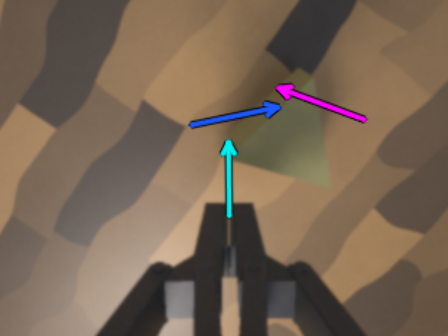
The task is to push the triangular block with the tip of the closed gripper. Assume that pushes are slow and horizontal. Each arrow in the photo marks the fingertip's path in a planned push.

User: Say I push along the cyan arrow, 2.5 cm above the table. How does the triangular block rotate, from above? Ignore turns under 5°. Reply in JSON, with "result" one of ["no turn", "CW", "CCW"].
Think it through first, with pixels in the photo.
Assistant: The push goes from (229, 215) to (228, 142).
In the photo, it goes mostly up.
The center of mass is at (284, 131). Projected to the push's height, it's at (287, 137).
The push's line passes left of the center of mass.
Pushing up, left of the center of mass, turns it clockwise.
Answer: {"result": "CW"}
